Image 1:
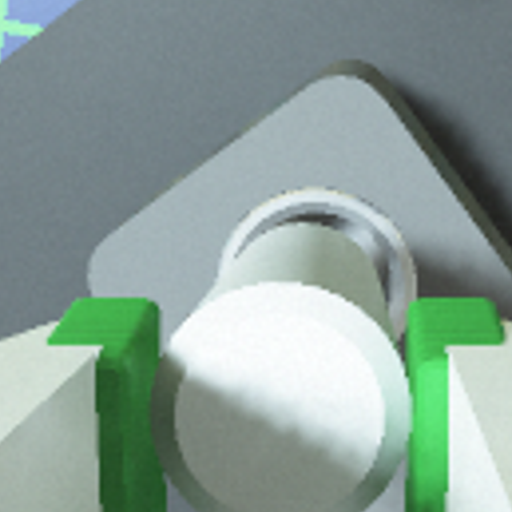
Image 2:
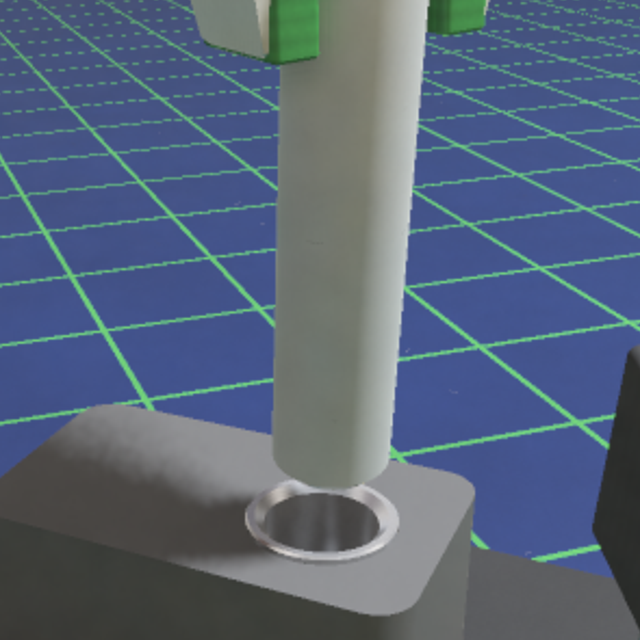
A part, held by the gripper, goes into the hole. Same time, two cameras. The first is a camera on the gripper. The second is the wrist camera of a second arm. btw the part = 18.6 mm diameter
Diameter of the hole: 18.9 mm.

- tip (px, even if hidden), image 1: [304, 300]
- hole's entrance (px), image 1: [316, 289]
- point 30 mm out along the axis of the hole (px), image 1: [300, 346]
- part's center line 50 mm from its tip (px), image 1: [291, 359]
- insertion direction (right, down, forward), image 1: [0.03, -0.24, 0.97]
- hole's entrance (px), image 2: [321, 514]
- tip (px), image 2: [329, 462]
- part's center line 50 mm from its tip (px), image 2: [345, 170]
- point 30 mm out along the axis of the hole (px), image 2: [325, 348]
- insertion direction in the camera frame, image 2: [0.03, 0.90, 0.44]
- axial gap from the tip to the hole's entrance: 10 mm
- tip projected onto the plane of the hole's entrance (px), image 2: [328, 515]
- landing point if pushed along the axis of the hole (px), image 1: [309, 283]
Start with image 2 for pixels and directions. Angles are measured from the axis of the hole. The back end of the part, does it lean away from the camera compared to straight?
No
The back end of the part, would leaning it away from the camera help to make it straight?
Yes
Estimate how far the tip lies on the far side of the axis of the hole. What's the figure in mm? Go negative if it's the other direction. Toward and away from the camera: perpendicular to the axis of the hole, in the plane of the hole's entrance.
0
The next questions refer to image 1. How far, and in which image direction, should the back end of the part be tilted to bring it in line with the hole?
2.5° to the left
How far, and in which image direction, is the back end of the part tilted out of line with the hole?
2.5° to the right
